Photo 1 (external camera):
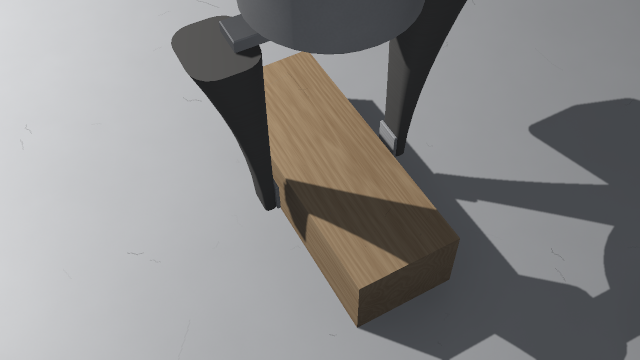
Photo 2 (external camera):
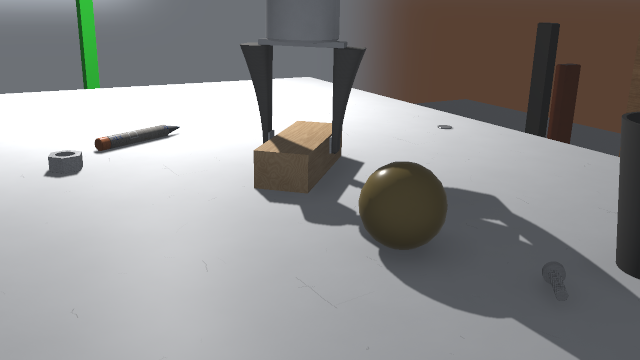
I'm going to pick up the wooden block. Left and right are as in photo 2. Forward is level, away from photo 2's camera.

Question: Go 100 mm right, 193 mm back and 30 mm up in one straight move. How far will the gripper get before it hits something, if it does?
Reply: About 10 mm
